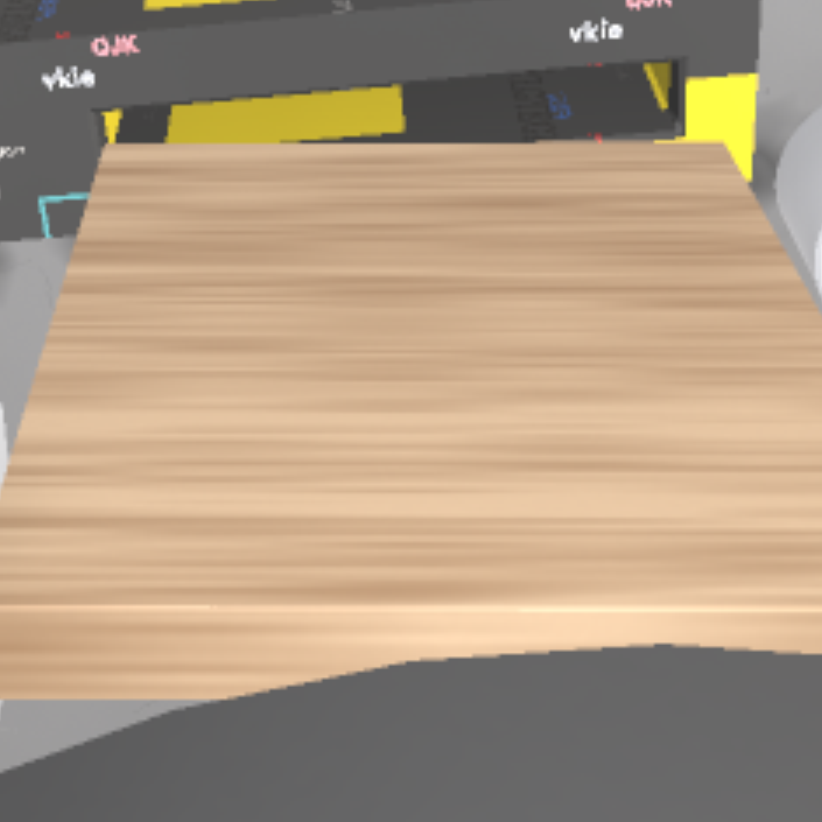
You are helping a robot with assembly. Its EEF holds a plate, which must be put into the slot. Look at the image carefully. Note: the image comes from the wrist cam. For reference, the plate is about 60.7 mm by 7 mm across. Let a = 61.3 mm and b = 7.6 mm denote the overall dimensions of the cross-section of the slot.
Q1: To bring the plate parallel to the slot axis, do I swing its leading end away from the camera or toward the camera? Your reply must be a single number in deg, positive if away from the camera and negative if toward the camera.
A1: -4
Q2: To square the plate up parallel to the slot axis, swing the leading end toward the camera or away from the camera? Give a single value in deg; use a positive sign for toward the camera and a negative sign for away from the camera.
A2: 4
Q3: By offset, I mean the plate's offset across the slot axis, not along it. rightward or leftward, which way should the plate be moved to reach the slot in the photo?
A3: leftward
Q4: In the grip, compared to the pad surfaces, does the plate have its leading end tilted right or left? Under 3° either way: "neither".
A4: neither
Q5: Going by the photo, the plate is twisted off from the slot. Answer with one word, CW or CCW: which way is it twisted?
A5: CW
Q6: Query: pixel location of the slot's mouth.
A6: (386, 123)
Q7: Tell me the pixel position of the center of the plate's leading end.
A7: (412, 176)
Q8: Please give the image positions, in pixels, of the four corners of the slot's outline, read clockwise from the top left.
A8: (94, 115), (680, 63), (678, 132), (105, 181)
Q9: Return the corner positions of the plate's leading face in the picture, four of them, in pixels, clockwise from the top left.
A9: (105, 142), (723, 141), (715, 209), (109, 210)
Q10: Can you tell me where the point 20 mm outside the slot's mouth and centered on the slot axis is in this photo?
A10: (393, 204)
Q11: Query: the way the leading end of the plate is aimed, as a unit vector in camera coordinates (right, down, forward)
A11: [0.01, -0.53, 0.85]
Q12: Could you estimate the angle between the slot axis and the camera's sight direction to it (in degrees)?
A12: 22
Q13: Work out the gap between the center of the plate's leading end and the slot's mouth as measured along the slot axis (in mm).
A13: 13.8
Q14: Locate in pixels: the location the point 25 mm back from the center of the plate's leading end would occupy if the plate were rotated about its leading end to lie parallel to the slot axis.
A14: (425, 294)
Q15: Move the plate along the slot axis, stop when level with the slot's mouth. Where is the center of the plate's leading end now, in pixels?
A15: (406, 122)
